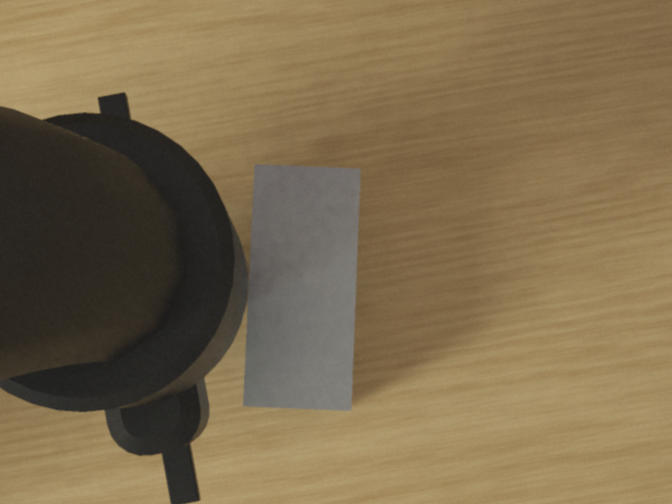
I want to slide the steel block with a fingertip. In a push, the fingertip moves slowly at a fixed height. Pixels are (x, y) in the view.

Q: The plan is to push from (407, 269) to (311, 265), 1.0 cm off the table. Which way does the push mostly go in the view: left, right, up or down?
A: left

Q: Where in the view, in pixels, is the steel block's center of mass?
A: (302, 291)

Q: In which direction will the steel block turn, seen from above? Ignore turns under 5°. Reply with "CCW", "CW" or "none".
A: CCW
